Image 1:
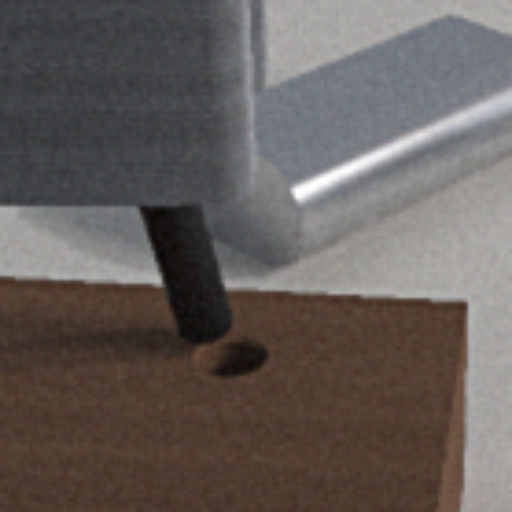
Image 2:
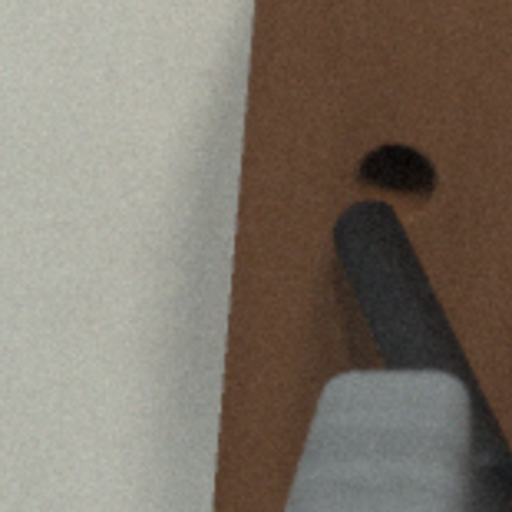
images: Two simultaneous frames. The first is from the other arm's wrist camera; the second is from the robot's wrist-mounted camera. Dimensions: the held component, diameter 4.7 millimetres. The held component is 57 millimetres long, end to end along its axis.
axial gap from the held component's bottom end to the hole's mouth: 1.7 mm
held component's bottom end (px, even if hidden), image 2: [363, 224]

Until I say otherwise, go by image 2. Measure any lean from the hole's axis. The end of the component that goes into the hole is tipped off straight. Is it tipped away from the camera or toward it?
toward

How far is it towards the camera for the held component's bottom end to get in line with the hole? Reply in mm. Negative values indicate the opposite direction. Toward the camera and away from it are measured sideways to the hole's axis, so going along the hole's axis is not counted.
2.5

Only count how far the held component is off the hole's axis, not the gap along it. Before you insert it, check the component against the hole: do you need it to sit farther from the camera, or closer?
Closer
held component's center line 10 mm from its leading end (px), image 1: [183, 251]
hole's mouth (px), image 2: [395, 183]
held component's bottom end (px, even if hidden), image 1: [206, 325]
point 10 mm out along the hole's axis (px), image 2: [382, 262]
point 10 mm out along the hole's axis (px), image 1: [226, 252]
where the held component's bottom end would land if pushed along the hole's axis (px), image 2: [365, 211]
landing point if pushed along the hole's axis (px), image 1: [207, 342]
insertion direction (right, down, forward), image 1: [-0.05, 0.89, 0.45]
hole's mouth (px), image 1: [231, 356]
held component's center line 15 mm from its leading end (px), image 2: [428, 368]
